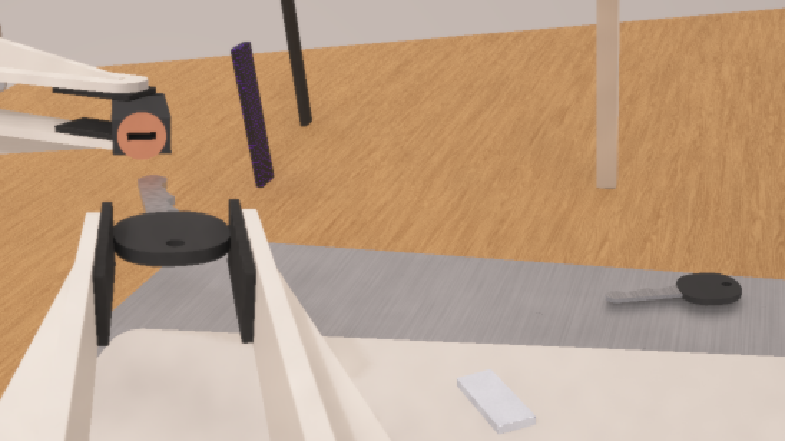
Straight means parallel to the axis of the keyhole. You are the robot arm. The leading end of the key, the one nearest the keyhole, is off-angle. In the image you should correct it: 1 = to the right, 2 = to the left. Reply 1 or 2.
1
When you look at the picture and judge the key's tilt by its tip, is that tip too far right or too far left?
The tip is too far left.
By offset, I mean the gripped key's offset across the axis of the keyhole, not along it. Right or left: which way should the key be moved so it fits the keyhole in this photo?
left
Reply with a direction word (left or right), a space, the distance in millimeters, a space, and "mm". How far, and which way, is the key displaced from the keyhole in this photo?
right 2.0 mm
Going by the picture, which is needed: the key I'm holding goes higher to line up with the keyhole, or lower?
higher
